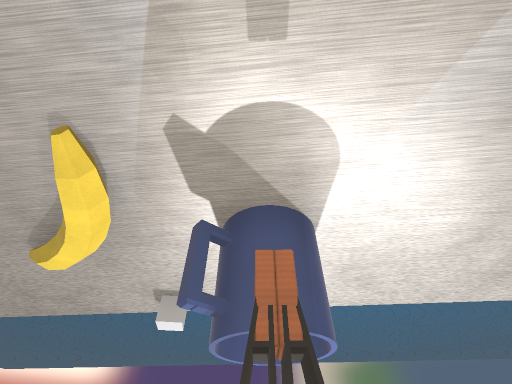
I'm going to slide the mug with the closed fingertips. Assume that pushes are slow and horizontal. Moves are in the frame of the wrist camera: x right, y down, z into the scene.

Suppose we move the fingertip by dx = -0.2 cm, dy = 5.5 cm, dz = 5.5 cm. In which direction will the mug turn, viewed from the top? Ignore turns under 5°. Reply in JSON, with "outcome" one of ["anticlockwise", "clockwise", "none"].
{"outcome": "none"}
